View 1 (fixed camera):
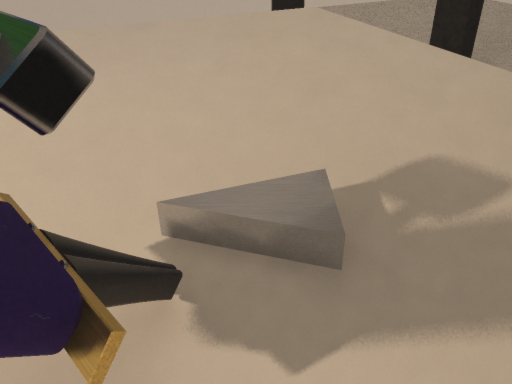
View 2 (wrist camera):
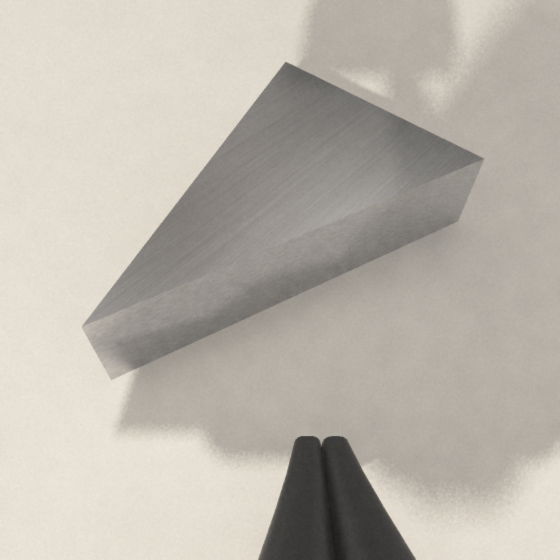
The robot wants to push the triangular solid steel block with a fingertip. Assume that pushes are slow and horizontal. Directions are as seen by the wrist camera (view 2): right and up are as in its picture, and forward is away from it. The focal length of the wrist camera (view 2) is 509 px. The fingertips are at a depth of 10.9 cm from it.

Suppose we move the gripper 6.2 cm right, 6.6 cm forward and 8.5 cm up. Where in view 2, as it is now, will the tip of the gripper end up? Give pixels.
(486, 147)

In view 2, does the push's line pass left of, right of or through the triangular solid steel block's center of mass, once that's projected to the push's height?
Right of it

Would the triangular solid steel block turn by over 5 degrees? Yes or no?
Yes
